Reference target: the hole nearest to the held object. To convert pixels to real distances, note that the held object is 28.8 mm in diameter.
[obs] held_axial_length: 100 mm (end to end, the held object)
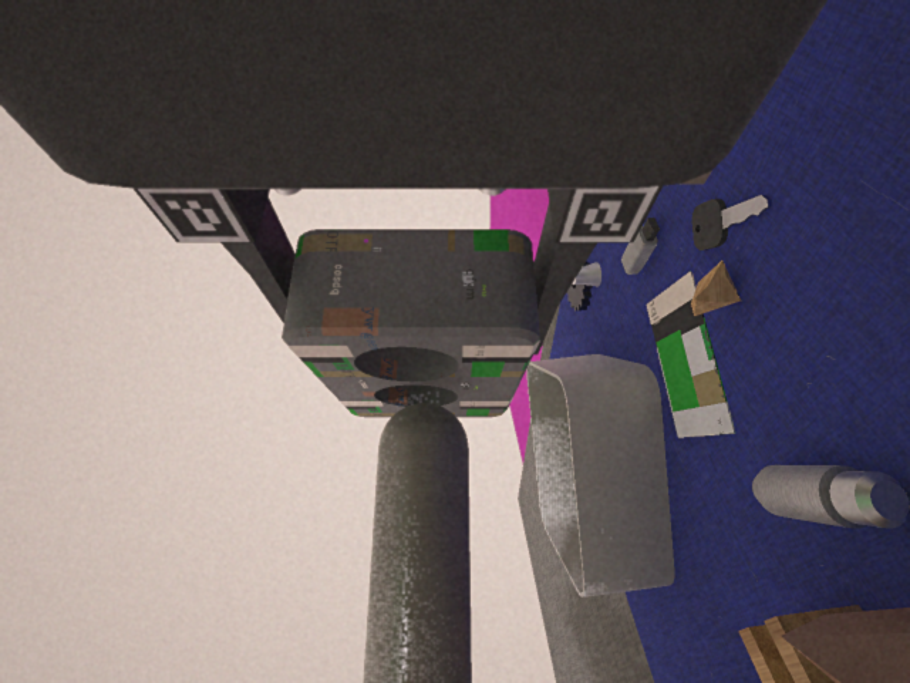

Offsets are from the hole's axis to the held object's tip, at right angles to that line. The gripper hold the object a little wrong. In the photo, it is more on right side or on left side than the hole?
Right side

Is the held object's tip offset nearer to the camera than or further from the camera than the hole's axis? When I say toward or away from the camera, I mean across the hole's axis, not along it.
nearer
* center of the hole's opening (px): (416, 397)
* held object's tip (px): (425, 404)
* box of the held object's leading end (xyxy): [416, 402, 433, 407]
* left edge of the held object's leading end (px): (416, 404)
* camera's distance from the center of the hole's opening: 15.3 cm
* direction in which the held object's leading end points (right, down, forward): [0.00, -0.92, 0.38]
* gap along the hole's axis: 4.2 mm
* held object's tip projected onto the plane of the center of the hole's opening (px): (425, 392)
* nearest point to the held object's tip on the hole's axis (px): (416, 409)
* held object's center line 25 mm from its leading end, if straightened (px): (422, 483)
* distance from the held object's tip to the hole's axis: 6.6 mm
